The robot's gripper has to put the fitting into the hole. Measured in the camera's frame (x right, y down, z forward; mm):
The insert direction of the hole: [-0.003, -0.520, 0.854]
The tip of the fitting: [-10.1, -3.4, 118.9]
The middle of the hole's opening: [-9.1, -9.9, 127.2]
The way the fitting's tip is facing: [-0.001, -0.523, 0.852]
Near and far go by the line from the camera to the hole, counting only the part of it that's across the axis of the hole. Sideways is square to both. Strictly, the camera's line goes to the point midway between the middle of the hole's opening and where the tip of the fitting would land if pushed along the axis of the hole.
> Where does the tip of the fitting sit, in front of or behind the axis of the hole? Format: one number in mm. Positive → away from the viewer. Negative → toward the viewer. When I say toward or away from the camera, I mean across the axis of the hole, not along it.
1
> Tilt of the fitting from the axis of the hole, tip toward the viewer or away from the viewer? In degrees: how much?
0°
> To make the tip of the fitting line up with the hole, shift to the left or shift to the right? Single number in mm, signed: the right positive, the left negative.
1
